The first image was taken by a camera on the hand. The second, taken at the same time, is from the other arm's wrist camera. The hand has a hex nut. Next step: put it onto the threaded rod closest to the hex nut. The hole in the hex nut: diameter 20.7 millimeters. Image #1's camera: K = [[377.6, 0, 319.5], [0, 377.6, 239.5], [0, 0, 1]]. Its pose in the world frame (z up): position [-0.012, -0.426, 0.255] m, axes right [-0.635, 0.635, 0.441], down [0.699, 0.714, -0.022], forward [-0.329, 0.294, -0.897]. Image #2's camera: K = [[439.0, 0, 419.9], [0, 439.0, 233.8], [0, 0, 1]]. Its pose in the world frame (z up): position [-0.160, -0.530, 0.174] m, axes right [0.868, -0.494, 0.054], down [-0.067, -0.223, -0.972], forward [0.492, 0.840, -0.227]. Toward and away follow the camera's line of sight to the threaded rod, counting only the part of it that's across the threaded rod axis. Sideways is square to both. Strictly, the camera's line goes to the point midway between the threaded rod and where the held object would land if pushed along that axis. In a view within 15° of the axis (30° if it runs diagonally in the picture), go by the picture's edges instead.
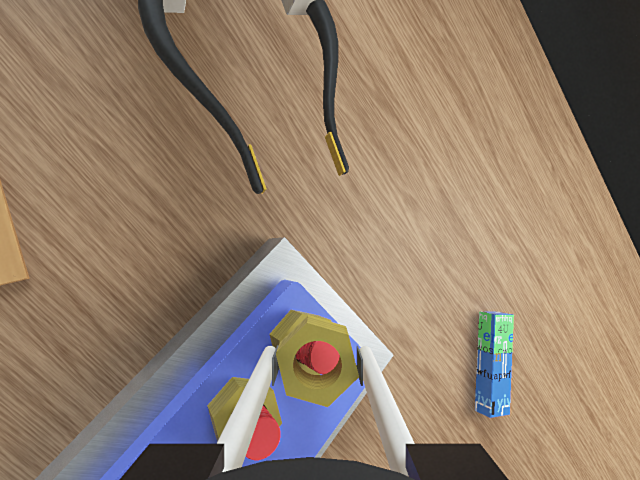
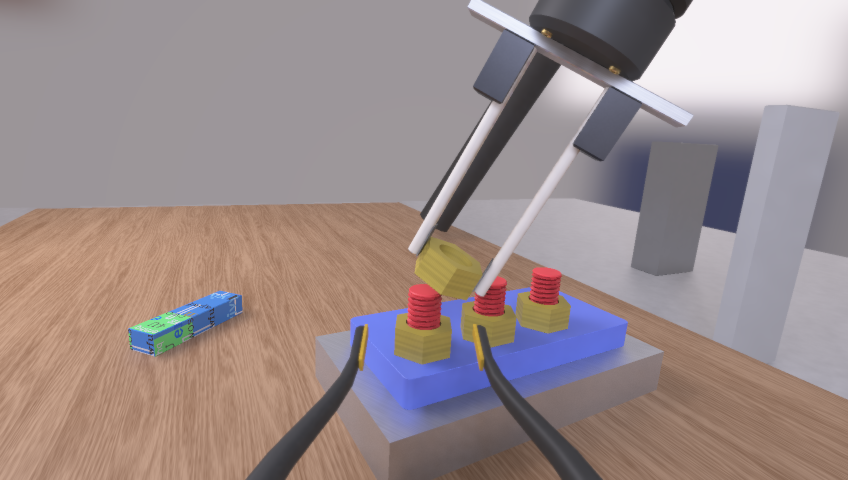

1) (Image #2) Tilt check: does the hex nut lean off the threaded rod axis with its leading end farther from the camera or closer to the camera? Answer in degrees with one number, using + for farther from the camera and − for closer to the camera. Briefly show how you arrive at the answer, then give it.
Leading end at (440, 280)
10 mm back along its center line: (449, 265)
If it were straight, that would be at (441, 263)
The difference has a component of 0.4 px closer to the camera
At about 0.53 px/mm, that's 0.4 / 0.53 = 0.8 mm
Its back end leans asin(0.8 / 10) = 5° that way, so its leading end points farther from the camera
Answer: +5
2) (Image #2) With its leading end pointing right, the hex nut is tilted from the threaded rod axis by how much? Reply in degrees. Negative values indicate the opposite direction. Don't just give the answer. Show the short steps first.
Leading end at (440, 280)
10 mm back along its center line: (449, 265)
If it were straight, that would be at (441, 263)
The difference has a component of 7.9 px right
At about 1.82 px/mm, that's 7.9 / 1.82 = 4.3 mm
Its back end leans asin(4.3 / 10) = 25° that way, so its leading end points left
Answer: -25
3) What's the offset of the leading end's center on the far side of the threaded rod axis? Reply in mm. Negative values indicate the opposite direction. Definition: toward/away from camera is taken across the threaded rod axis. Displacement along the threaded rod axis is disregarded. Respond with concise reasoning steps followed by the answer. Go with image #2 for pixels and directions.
Image #2: leading end at (440, 280), threaded rod at (425, 289)
Image #1: leading end at (317, 353), threaded rod at (327, 355)
Let g be the gap along the axis, d the offset away from image #2's camera, and s the offset to the right in image #2
s ≈ 8.1 mm
In image #2 it looks 5.5 mm out along the axis: 0.94 g + 0.35 d - 0.01 s = 5.5
In image #1 it looks 1.3 mm across the axis (down is positive): 0.72 d + 0.69 s = 1.3
Solving: g = 8.2 mm, d = -6.0 mm
Answer: -6.0
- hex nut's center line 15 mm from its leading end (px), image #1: (317, 363)
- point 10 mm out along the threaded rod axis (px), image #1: (336, 360)
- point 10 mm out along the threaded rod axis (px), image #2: (426, 272)
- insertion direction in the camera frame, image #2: [-0.05, 0.97, 0.23]
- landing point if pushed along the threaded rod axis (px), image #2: (439, 294)
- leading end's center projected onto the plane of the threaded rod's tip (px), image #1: (310, 349)
